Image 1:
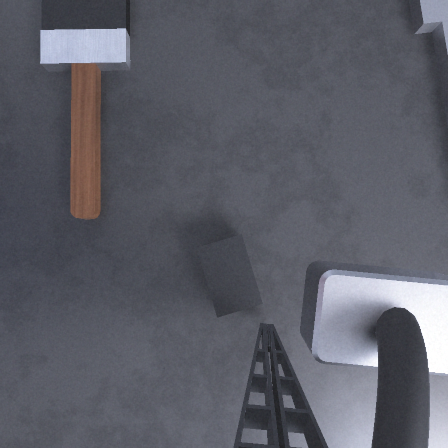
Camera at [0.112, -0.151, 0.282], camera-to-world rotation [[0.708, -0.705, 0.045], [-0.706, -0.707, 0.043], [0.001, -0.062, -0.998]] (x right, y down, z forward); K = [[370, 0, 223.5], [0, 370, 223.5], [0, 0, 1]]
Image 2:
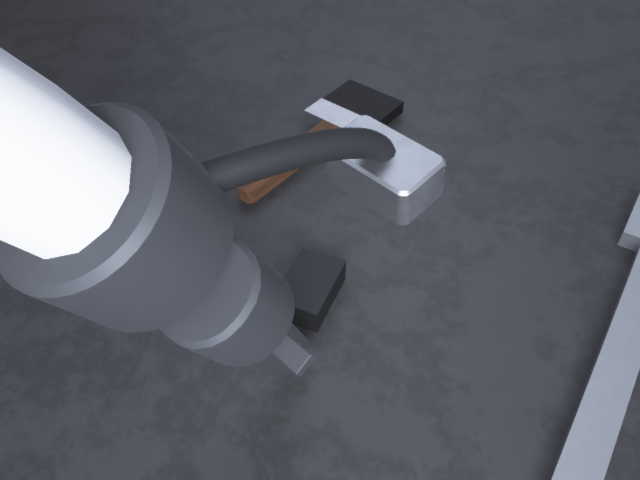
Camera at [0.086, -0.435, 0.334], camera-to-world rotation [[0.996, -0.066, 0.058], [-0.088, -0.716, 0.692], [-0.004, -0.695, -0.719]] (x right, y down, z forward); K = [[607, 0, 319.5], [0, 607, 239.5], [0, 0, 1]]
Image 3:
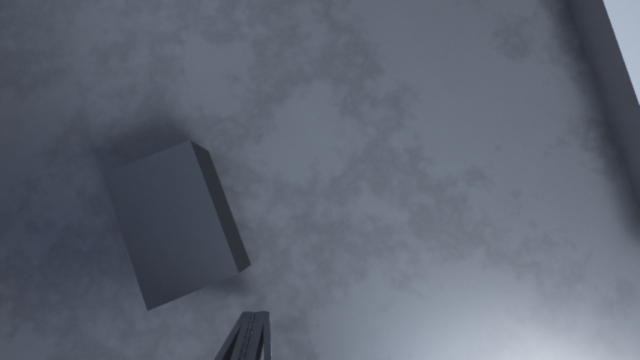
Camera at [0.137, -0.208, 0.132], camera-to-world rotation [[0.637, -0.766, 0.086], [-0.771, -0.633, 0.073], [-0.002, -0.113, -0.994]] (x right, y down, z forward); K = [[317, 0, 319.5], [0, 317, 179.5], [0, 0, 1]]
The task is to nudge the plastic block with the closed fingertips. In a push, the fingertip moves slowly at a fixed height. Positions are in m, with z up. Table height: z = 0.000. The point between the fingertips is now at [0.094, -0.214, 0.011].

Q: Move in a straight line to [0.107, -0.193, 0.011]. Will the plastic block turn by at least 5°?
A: Yes.
